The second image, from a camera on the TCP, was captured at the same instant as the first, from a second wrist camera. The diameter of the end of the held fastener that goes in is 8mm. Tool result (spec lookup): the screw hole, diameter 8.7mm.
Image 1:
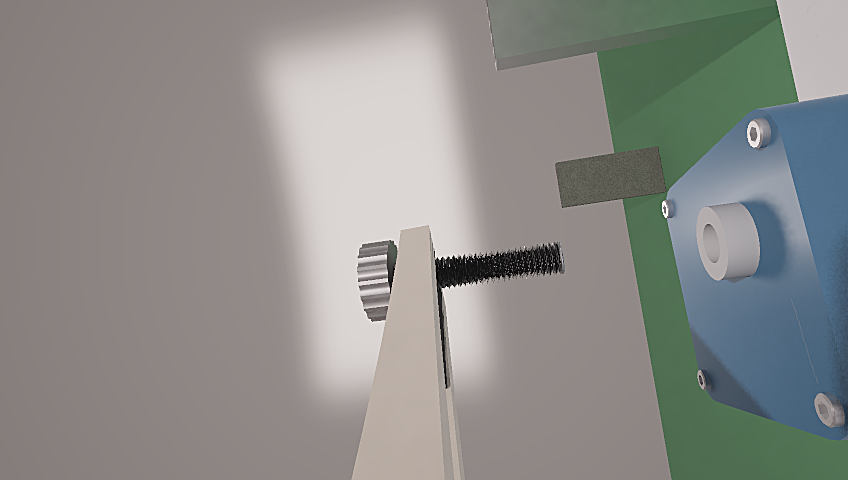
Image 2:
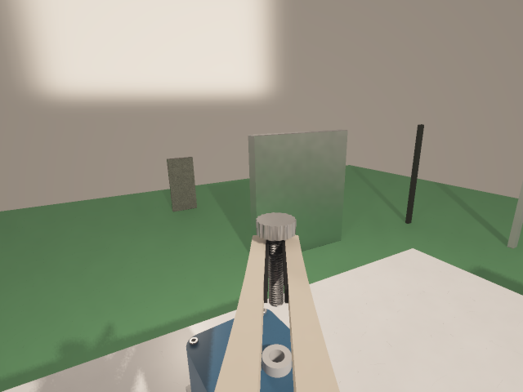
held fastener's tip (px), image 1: (561, 257)
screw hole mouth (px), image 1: (711, 243)
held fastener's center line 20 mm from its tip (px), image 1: (476, 268)
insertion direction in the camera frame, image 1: [0.98, -0.14, -0.15]
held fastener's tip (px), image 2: (276, 302)
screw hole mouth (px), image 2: (276, 355)
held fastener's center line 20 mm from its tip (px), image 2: (276, 268)
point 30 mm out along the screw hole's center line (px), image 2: (276, 308)
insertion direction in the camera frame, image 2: [0.02, 0.96, 0.28]
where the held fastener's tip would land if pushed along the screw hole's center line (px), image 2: (276, 351)
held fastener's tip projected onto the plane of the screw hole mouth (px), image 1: (705, 237)
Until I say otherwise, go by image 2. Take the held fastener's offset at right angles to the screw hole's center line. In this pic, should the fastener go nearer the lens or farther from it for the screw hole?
Nearer
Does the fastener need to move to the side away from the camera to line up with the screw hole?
No
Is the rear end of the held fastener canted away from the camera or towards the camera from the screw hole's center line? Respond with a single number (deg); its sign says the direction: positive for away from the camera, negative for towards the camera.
0
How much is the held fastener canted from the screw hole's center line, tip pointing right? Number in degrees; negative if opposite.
0
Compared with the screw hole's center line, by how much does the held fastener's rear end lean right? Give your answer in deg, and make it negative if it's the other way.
0
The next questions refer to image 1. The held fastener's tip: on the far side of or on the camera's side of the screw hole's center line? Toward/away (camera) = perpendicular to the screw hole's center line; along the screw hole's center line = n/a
far side
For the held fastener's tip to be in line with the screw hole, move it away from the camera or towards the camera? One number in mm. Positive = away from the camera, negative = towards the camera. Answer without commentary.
-2.9
